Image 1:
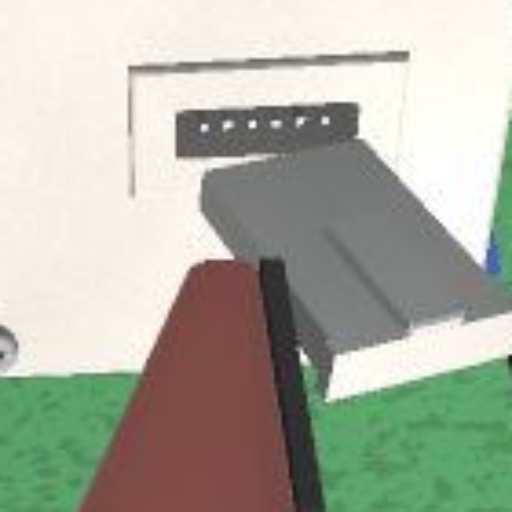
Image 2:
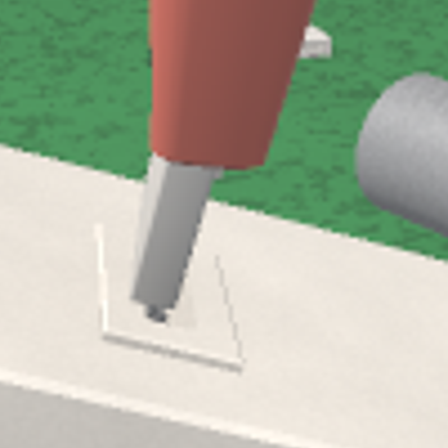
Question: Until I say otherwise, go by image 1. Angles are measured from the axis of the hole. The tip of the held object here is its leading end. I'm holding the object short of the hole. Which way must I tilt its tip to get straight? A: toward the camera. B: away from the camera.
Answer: B
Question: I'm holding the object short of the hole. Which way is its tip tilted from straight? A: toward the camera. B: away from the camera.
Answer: A
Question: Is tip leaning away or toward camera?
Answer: toward
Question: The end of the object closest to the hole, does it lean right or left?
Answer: It leans left.
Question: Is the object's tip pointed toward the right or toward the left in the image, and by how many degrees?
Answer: Toward the left, 17°
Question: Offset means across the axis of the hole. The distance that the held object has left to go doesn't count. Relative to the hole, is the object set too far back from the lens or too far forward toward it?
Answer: Too far back from the lens, 2.5 mm.
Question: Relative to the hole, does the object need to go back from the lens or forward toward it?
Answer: Forward toward the lens, 2.5 mm.
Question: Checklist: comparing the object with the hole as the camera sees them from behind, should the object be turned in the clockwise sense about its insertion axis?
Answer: No
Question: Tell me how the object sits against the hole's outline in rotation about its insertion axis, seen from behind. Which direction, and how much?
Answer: Clockwise, 3 degrees
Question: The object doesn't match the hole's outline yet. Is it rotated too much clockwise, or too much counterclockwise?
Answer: It's rotated too much clockwise.
